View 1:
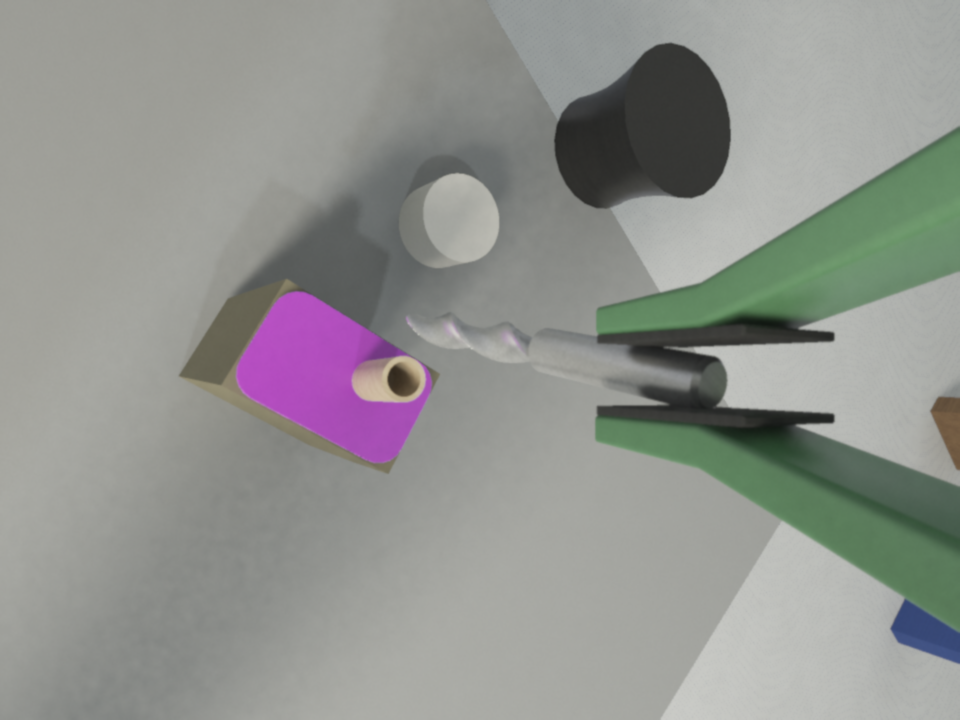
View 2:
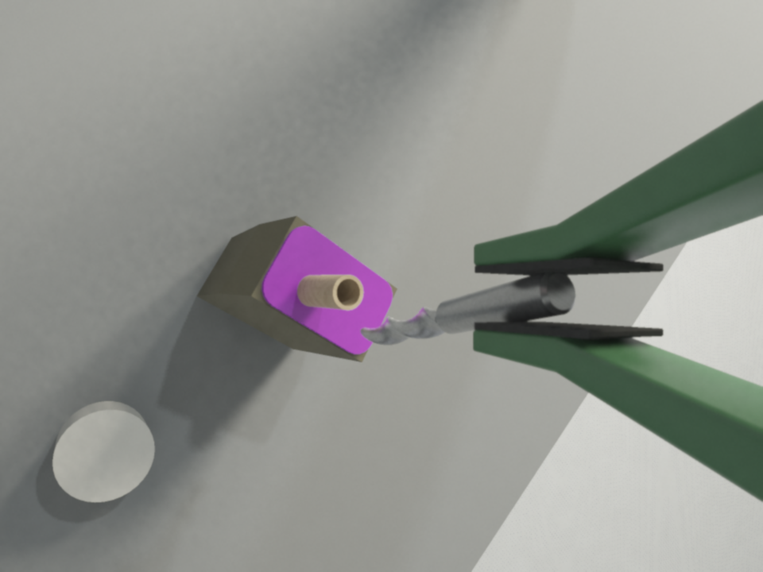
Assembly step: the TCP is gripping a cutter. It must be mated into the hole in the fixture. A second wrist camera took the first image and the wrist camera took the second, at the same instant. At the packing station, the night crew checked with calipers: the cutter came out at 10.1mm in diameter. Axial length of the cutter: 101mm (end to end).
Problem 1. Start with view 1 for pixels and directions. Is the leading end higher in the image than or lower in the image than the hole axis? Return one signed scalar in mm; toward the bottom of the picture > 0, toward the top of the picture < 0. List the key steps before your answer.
Leading end at (420, 323), hole at (404, 379)
Gap along the axis ≈ 16.3 mm
Pushed straight in, it lands at (400, 328)
Its miss has a component of 50.6 px toward the top of the picture
Scale that way ≈ 3.18 px/mm
Offset = 50.6 / 3.18 = 15.9 mm
Final answer: -15.9
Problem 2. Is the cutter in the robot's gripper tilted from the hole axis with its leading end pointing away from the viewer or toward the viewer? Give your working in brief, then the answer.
Leading end at (420, 323)
50 mm back along its center line: (528, 346)
If it were straight, that would be at (501, 304)
The difference has a component of 23.4 px away from the viewer
At about 3.76 px/mm, that's 23.4 / 3.76 = 6.2 mm
Its rear end leans asin(6.2 / 50) = 7° that way, so its leading end points toward the viewer
Final answer: Toward
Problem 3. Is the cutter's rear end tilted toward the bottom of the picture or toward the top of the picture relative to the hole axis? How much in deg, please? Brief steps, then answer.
Leading end at (420, 323)
50 mm back along its center line: (528, 346)
If it were straight, that would be at (501, 304)
The difference has a component of 44.9 px toward the bottom of the picture
At about 4.35 px/mm, that's 44.9 / 4.35 = 10.3 mm
Its rear end leans asin(10.3 / 50) = 12° that way, so its leading end points toward the top of the picture
Final answer: Down, 12 degrees
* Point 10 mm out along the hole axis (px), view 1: (415, 378)
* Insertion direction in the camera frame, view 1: [-0.45, 0.04, 0.89]
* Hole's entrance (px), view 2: (348, 292)
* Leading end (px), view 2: (371, 335)
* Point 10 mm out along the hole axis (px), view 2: (361, 293)
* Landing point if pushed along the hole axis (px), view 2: (349, 331)
